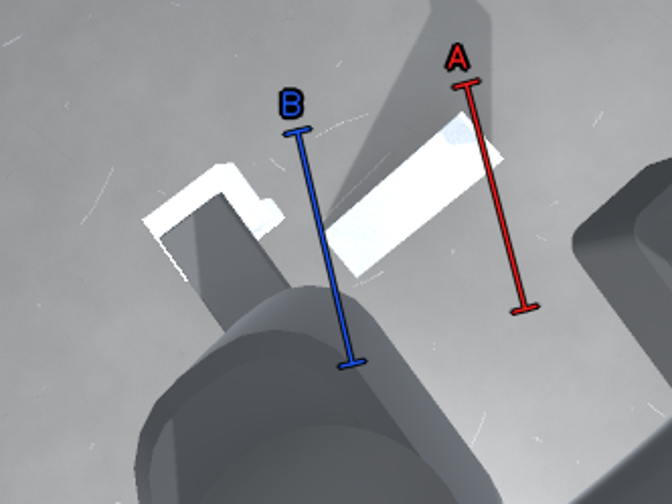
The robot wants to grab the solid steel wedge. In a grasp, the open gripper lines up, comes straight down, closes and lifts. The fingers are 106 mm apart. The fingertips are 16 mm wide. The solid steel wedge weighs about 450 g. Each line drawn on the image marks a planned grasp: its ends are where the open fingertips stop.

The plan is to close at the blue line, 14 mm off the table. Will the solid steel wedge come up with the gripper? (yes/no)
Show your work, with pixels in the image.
Open fingertips: (297, 131) and (352, 363)
Way in: clear.
Between the pads: nothing. They close 5 mm short of it.
Answer: no
